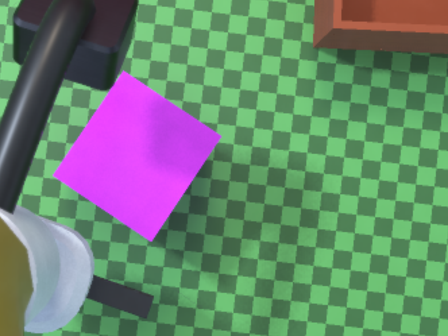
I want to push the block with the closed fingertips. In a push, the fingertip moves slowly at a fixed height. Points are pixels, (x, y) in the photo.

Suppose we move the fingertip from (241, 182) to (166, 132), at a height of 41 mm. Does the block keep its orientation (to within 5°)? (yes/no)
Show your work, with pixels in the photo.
In the photo, it goes mostly left.
The center of mass is at (137, 160).
The push's line passes above the center of mass.
Pushing left, above the center of mass, turns it counterclockwise.
Answer: no
